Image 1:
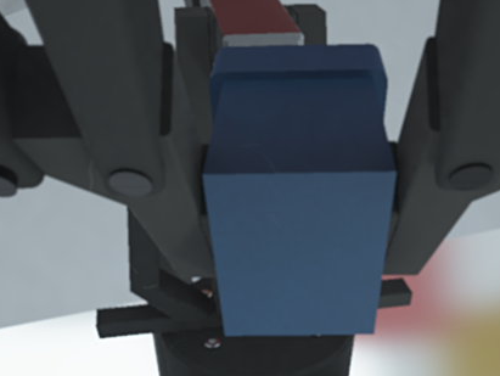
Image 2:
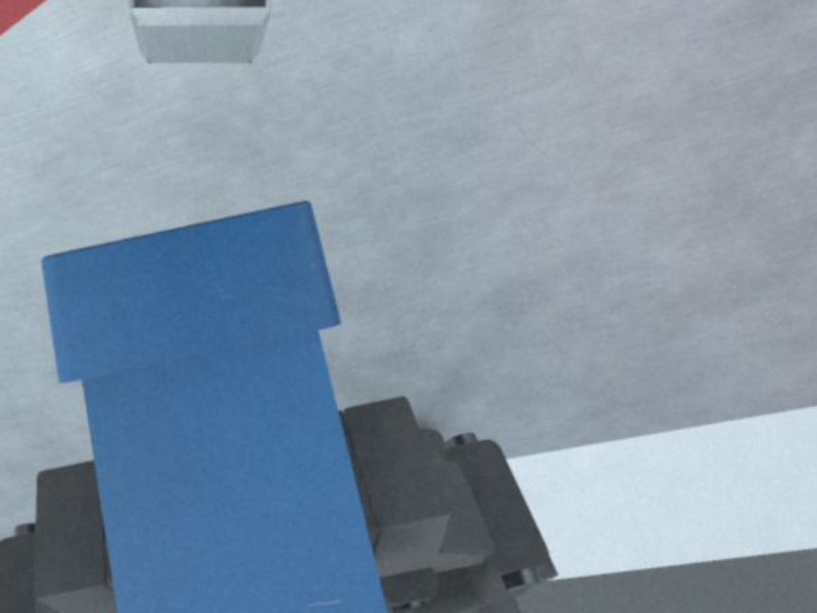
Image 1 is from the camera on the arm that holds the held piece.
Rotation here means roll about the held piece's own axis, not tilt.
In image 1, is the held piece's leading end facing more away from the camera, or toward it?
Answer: Away
